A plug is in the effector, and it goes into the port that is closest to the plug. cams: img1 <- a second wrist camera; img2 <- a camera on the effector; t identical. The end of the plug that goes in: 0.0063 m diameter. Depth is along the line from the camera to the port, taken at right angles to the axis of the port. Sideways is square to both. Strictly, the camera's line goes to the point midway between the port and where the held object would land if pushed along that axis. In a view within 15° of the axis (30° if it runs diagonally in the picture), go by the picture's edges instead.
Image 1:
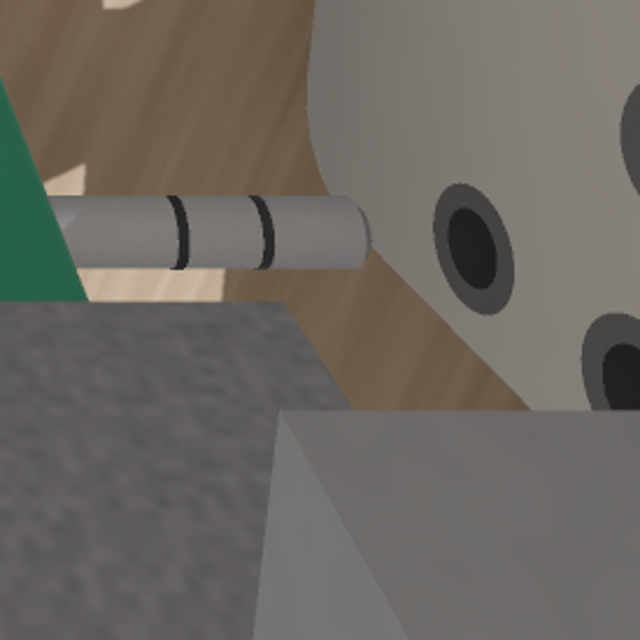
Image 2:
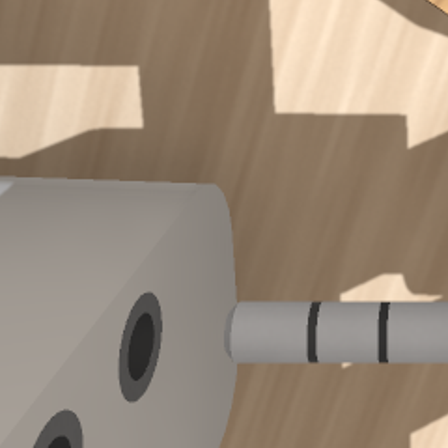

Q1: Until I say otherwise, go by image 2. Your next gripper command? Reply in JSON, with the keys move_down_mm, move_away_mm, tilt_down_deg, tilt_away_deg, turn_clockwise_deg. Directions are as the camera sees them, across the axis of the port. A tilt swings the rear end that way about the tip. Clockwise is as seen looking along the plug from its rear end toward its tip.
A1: {"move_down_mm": 1.8, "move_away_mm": -2.5, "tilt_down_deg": 2, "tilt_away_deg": -3, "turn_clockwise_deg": 0}
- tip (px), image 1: [359, 232]
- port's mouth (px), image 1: [472, 248]
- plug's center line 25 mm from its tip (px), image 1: [84, 232]
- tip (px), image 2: [229, 332]
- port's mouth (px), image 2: [141, 346]
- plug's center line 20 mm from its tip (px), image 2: [412, 332]
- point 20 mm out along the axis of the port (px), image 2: [326, 354]
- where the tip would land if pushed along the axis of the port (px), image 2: [152, 328]
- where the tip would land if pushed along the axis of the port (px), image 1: [450, 229]
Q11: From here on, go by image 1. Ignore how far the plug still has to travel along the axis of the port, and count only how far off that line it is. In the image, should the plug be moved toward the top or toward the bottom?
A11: Bottom
